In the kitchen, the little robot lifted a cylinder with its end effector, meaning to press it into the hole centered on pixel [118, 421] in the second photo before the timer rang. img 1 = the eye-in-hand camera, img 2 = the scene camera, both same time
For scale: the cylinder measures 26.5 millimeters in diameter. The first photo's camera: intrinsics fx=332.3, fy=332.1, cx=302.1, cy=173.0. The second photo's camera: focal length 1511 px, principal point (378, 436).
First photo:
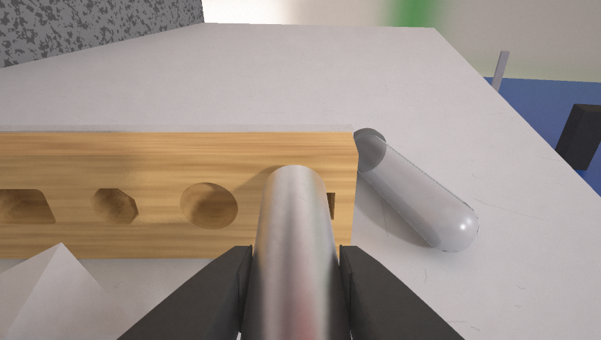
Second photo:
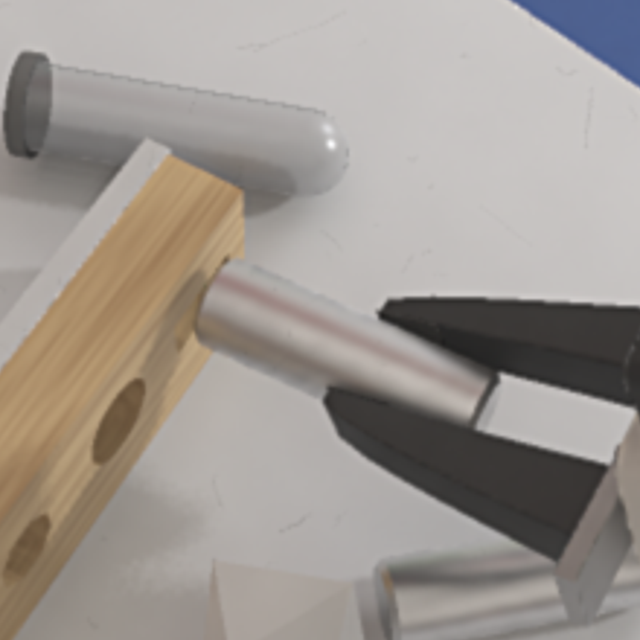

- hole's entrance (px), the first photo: (209, 206)
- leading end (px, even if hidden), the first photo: (294, 190)
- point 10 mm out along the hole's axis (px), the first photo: (203, 220)
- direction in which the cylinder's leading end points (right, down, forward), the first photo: [-0.03, -0.47, 0.88]
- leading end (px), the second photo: (214, 299)
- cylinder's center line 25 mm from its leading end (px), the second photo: (294, 335)
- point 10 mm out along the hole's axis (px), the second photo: (149, 438)
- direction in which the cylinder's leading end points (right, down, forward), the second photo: [-0.89, -0.41, 0.19]
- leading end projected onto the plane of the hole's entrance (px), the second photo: (193, 288)
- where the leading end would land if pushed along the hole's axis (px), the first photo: (294, 182)

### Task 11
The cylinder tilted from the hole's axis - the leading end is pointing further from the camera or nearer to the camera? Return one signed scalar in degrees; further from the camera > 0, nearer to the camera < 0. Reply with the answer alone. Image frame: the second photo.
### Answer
1

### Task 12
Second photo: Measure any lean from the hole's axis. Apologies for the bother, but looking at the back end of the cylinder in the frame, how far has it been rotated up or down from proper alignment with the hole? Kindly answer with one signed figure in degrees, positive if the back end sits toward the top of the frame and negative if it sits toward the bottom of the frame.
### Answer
+2°

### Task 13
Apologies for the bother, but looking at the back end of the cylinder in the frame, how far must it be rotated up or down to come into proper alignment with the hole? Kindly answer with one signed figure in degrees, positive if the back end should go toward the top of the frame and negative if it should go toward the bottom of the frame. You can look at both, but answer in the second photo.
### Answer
-2°

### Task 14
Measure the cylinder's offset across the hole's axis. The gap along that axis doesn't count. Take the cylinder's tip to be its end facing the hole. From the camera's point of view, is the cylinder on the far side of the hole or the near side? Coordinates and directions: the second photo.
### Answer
The far side

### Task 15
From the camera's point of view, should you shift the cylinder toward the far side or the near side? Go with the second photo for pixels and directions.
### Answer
The near side
